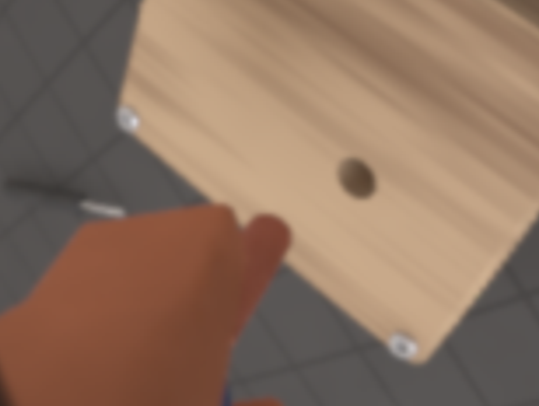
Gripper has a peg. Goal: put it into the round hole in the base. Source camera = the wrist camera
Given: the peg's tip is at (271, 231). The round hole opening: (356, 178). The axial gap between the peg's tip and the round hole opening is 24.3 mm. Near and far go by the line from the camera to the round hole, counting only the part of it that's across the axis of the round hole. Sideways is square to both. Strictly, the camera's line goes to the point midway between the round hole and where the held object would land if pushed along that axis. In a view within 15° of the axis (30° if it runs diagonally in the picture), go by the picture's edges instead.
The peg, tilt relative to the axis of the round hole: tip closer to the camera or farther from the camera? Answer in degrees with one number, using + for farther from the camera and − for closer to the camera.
18.1
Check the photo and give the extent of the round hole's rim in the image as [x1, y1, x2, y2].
[336, 157, 376, 199]
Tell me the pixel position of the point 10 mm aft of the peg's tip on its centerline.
(252, 261)
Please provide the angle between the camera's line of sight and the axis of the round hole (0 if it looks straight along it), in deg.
43.2
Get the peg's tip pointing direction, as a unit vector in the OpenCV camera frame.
[0.30, -0.30, 0.90]
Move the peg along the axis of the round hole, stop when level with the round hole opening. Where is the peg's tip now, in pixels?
(350, 169)
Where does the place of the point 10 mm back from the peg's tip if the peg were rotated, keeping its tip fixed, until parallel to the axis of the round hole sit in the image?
(232, 261)
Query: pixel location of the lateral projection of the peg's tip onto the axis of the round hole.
(278, 241)
